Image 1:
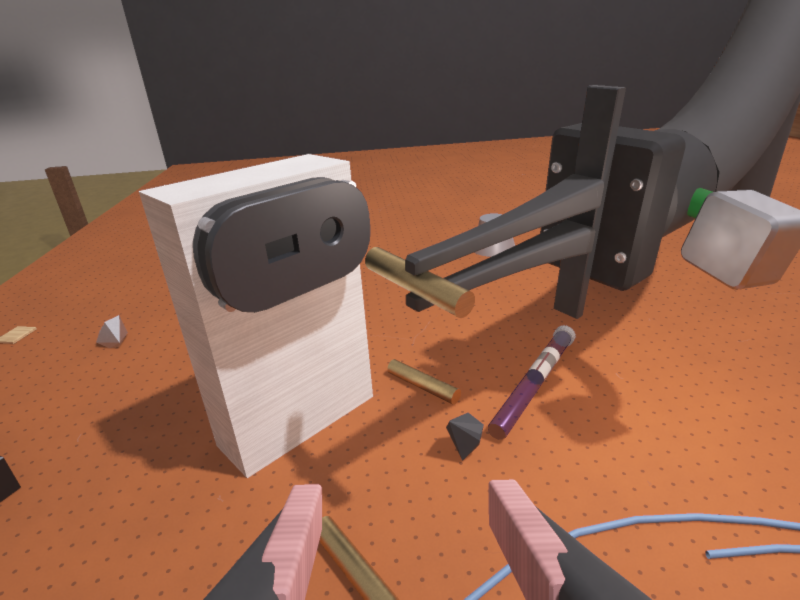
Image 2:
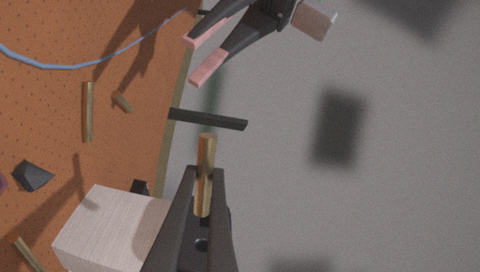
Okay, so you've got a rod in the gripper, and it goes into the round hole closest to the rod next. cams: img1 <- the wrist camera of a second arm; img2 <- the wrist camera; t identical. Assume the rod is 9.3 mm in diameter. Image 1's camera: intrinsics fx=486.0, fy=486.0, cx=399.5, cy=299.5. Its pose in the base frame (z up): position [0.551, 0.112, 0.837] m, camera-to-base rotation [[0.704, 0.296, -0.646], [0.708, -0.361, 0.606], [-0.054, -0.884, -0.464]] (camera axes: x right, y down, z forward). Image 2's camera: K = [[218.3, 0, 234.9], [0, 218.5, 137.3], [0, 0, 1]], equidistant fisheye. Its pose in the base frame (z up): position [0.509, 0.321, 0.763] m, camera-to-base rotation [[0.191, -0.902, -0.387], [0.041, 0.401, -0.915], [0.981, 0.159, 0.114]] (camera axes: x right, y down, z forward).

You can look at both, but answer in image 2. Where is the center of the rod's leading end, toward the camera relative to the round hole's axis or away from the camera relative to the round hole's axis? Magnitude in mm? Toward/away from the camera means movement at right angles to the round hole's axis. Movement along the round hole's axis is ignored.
away, 2 mm
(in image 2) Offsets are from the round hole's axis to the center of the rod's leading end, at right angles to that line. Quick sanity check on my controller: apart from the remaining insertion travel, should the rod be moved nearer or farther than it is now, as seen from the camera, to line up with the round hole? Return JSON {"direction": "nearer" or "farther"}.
{"direction": "nearer"}
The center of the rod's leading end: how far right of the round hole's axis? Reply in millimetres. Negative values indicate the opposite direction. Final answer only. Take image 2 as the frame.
-4
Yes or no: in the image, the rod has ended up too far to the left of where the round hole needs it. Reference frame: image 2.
Yes
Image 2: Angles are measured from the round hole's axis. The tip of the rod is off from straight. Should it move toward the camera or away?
away
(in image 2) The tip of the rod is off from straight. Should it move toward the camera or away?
away
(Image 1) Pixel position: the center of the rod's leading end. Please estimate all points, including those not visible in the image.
(374, 258)
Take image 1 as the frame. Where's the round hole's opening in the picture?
(332, 231)
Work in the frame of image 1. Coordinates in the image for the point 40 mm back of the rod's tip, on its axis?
(447, 295)
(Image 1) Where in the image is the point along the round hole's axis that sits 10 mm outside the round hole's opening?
(347, 236)
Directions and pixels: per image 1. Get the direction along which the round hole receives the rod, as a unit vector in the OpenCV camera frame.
[-0.70, -0.30, 0.65]
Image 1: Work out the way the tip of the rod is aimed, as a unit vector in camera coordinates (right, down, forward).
[-0.64, -0.37, 0.68]
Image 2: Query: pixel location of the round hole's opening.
(203, 245)
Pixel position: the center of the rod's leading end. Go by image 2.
(201, 212)
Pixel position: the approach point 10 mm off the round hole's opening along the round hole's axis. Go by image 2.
(204, 236)
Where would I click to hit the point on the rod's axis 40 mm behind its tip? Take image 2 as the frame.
(206, 150)
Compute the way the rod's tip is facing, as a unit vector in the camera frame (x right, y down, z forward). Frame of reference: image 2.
[-0.14, 0.94, 0.31]
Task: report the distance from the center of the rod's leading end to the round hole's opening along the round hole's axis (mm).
29 mm
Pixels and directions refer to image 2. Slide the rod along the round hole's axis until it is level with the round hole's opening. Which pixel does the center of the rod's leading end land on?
(197, 241)
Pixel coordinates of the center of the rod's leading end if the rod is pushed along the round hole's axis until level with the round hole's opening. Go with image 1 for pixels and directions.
(329, 242)
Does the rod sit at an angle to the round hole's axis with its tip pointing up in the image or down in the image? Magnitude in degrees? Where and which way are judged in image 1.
up, 5 degrees
